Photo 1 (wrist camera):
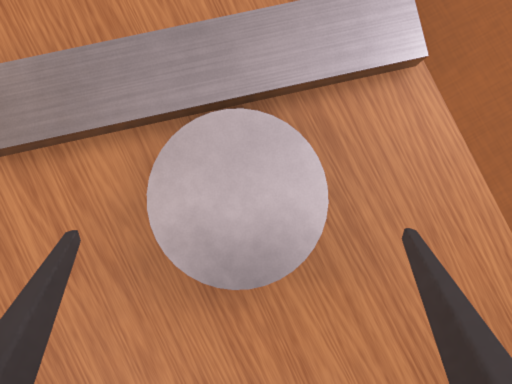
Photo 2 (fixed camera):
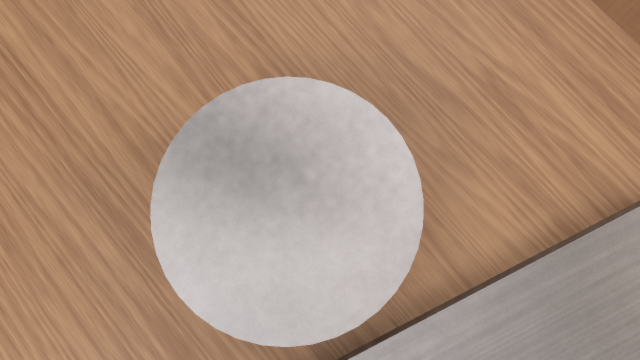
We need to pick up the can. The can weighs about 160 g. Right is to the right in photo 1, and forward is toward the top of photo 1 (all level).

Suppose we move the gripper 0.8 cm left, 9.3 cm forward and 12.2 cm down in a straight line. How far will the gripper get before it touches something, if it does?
About 12.8 cm
